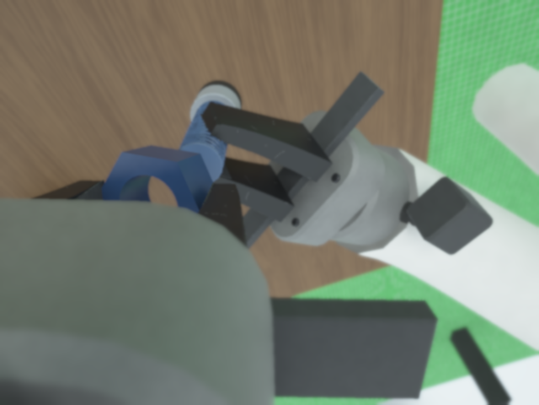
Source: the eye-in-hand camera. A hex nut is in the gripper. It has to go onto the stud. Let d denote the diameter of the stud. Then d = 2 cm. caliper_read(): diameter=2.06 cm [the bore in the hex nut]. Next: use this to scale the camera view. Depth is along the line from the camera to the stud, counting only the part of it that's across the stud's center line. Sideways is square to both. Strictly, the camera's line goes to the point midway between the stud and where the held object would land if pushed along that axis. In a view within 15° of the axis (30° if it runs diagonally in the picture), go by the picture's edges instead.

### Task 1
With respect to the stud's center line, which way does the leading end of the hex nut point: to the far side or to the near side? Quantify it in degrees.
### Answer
Far side, 10°
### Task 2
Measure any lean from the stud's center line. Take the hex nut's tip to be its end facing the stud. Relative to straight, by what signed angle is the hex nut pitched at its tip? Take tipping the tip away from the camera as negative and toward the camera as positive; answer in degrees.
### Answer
-10°
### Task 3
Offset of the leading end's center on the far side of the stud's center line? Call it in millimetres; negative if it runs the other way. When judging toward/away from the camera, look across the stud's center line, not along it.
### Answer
2.6
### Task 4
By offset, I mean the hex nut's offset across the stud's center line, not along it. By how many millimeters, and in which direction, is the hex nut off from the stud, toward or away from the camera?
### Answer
2.6 mm away from the camera
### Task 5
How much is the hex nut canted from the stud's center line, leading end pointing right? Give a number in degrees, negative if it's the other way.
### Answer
20
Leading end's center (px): [174, 193]
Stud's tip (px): [198, 164]
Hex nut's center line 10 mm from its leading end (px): [159, 201]
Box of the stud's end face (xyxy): [176, 144, 220, 184]
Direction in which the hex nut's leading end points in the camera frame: [0.25, -0.28, 0.93]
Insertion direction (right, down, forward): [0.00, -0.55, 0.83]
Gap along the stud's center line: 21.5 mm
